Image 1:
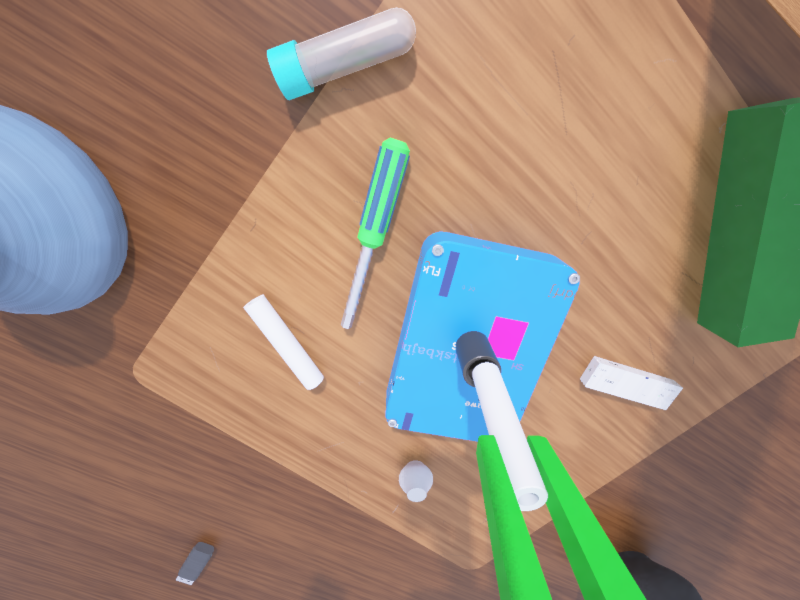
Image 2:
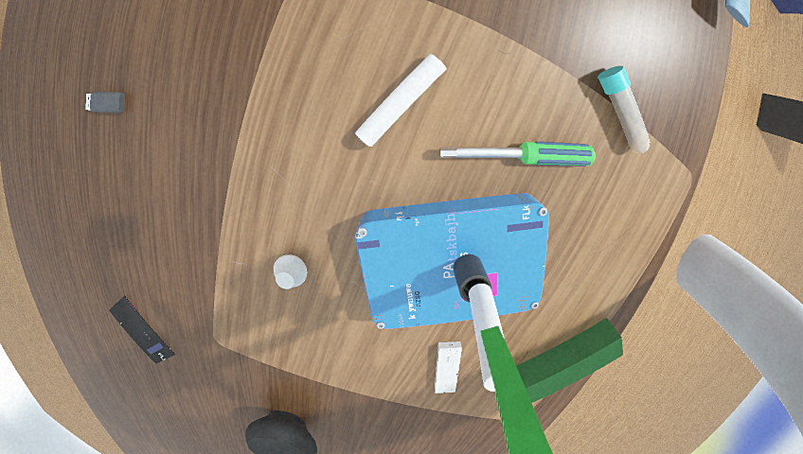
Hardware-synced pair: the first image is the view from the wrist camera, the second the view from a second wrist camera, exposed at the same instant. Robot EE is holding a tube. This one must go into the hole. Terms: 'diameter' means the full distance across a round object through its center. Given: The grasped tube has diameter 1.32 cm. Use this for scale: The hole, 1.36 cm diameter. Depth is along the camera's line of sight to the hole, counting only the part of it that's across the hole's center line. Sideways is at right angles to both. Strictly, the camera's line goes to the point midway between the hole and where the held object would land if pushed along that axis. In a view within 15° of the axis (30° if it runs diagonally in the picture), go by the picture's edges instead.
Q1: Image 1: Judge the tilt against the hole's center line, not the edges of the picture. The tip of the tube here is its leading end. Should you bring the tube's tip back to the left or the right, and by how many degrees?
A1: The left, 2°
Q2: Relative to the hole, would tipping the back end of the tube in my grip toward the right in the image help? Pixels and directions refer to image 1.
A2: Yes
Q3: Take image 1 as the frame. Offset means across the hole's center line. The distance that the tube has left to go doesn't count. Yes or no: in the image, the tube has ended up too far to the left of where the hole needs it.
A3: No
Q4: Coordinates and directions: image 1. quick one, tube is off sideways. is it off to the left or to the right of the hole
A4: to the right
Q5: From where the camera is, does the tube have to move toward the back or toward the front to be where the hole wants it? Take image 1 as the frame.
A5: back
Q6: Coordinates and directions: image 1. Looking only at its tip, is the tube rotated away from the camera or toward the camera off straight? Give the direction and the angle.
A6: Toward the camera, 4°
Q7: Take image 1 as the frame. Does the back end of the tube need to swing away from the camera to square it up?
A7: No
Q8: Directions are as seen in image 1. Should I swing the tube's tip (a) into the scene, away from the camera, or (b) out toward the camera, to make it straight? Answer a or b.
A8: a
